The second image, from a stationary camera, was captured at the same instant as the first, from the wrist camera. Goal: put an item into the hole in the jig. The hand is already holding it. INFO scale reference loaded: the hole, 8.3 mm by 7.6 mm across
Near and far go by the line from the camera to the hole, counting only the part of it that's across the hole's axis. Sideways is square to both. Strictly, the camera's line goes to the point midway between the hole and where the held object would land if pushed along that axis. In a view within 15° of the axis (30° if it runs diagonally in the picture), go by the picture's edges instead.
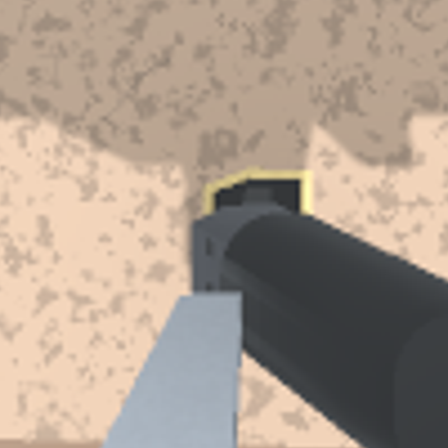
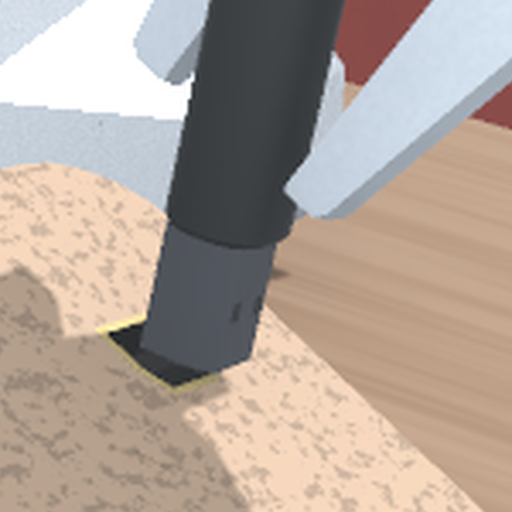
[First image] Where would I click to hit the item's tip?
[231, 252]

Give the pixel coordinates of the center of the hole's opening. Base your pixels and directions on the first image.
[256, 227]

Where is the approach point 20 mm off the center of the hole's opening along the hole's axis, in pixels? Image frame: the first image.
[253, 282]

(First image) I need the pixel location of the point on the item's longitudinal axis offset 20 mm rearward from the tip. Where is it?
[317, 306]

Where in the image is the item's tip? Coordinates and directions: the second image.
[198, 353]

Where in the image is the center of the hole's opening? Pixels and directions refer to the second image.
[162, 352]

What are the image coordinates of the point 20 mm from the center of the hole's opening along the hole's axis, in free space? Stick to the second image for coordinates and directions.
[274, 177]

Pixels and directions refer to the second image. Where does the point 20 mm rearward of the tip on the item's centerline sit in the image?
[246, 138]

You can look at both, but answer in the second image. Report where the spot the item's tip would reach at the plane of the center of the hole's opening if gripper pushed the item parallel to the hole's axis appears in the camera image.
[191, 364]

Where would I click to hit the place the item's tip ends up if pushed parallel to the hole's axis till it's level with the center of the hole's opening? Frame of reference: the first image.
[231, 249]

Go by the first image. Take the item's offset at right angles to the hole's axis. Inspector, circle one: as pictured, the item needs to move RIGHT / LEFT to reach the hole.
Right

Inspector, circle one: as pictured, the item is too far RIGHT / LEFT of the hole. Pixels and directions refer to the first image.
Left

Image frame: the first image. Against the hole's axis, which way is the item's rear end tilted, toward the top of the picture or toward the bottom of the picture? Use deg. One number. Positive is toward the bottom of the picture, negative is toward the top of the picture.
0

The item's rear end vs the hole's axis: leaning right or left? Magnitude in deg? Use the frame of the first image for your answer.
20 deg right

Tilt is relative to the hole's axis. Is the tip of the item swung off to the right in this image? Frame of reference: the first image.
No.

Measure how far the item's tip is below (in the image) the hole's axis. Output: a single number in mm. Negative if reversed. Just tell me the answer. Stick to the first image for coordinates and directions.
+2

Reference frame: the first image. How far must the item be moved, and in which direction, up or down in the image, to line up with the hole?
2 mm up
